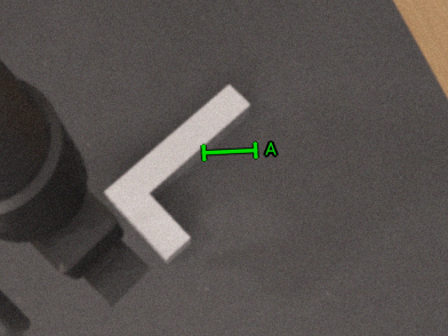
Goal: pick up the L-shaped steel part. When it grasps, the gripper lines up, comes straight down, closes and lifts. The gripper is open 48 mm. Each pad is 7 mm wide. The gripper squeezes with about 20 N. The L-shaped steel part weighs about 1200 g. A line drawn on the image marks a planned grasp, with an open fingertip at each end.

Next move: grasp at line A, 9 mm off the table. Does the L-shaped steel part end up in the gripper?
No.
